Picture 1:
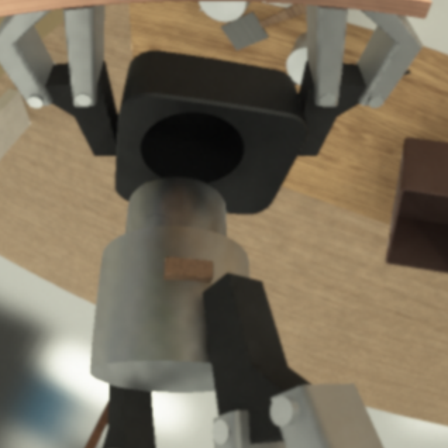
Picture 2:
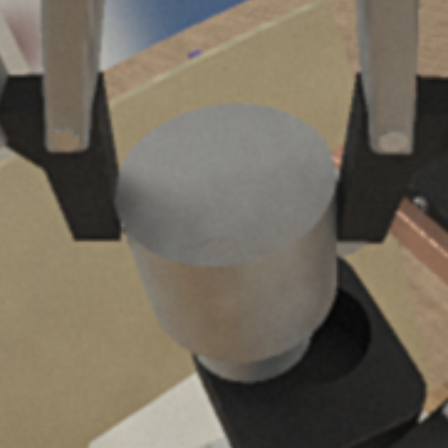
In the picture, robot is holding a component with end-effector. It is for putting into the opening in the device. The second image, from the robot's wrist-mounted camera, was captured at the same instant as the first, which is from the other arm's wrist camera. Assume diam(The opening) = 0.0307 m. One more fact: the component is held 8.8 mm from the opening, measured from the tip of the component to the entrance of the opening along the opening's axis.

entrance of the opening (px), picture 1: (192, 151)
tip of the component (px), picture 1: (177, 205)
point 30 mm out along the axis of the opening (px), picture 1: (192, 239)
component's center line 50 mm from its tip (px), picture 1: (173, 368)
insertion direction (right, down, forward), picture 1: [-0.02, -0.78, 0.62]
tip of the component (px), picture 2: (251, 329)
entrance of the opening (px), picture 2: (311, 331)
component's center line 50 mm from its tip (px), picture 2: (225, 187)
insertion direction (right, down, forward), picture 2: [0.12, 0.57, 0.82]
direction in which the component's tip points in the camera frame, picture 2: [0.14, 0.56, 0.81]
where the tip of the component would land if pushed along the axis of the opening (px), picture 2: (253, 348)
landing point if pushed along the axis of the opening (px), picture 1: (177, 183)
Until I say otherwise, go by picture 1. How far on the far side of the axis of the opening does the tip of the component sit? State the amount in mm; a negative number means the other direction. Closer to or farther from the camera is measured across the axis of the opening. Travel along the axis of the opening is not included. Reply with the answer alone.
14.8
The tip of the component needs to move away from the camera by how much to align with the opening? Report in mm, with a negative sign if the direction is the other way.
-14.8
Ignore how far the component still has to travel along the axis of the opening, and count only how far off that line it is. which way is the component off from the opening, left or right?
left
